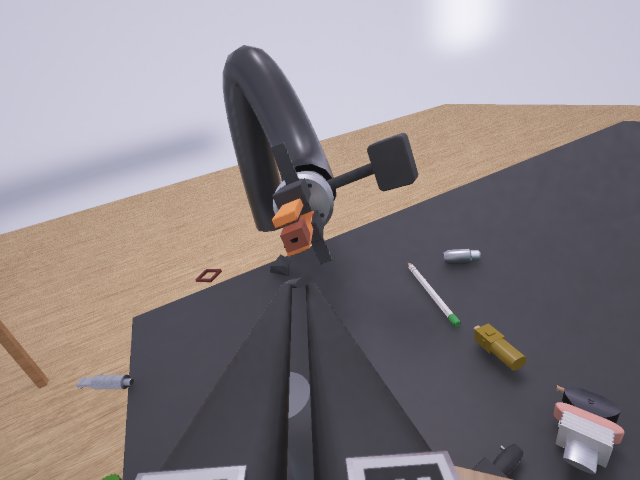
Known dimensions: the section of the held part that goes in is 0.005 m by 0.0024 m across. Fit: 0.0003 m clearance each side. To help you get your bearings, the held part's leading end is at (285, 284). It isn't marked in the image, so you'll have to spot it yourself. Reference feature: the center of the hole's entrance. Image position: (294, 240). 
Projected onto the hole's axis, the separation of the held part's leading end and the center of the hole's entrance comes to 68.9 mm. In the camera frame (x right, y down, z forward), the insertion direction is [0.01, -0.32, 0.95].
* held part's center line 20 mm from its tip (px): (294, 283)
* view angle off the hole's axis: 20°
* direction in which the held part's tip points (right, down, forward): [-0.27, 0.16, 0.95]
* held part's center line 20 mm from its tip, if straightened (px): (280, 306)
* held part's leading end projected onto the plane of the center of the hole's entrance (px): (296, 238)
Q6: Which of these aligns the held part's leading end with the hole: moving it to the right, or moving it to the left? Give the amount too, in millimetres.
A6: 1 mm left
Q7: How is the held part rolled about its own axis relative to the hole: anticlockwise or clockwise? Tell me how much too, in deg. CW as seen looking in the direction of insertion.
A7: Unclear from this view: probably between 12° clockwise and 22° anticlockwise. I'd look again from closer, or from another side.
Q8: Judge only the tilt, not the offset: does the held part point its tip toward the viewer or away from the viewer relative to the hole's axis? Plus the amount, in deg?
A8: 31° away
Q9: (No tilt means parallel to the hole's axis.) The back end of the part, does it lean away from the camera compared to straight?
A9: No
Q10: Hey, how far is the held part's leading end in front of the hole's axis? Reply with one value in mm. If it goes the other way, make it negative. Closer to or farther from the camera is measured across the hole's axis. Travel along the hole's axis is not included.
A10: 2
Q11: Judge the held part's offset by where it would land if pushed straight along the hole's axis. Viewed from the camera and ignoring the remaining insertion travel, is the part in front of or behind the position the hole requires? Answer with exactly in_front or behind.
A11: in_front
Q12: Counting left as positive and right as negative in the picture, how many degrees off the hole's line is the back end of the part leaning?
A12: -9°
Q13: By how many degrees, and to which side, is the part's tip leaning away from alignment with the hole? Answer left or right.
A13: 9 degrees, left
